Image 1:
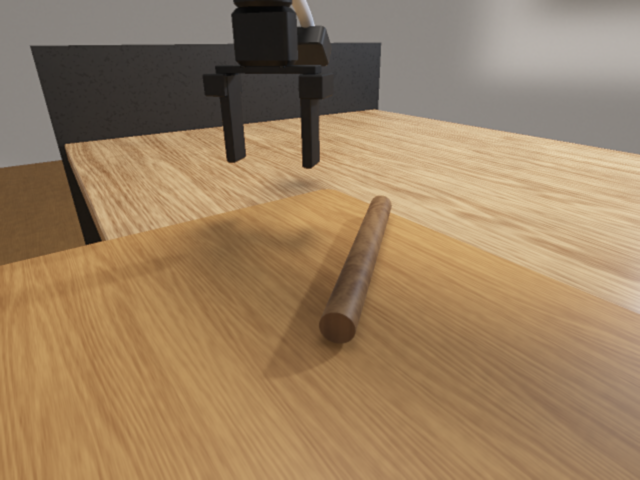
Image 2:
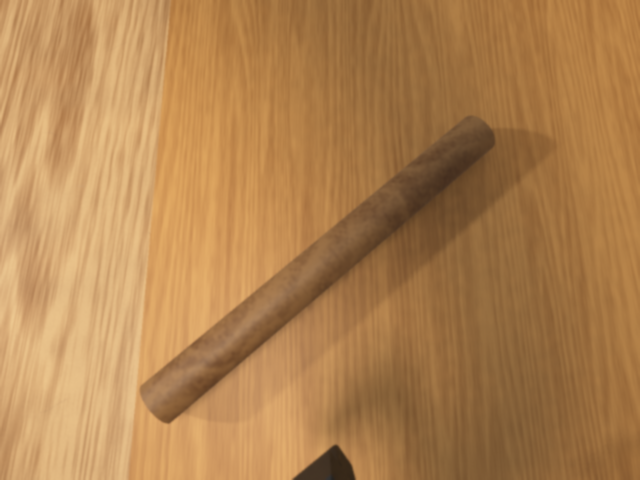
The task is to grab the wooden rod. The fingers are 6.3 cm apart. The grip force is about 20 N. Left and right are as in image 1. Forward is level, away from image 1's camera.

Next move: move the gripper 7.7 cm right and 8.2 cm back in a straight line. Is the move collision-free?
Yes
